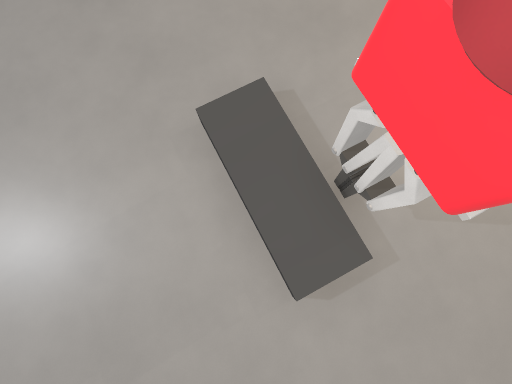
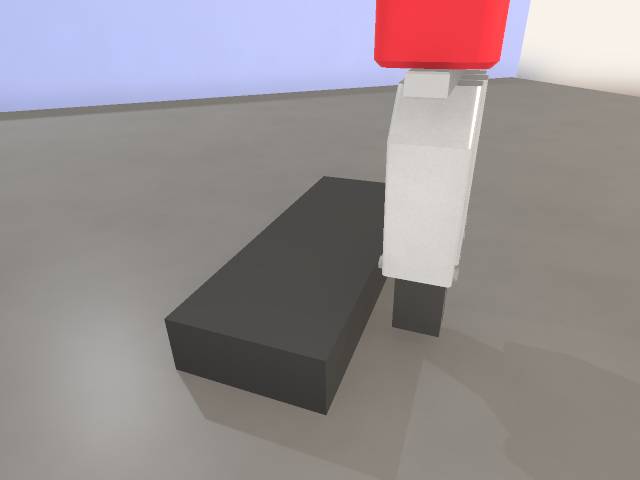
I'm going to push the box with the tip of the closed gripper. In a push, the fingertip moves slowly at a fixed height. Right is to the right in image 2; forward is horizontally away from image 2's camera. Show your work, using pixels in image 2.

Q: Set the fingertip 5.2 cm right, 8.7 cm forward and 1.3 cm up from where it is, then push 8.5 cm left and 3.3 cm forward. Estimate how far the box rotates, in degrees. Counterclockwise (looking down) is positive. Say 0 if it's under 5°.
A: Center of mass: (324, 255)
Path: (477, 208) to (332, 191)
Looking along the push, its line passes 7.3 cm right of the center of mass.
Pushing on the right turns it counterclockwise.
Answer: 31
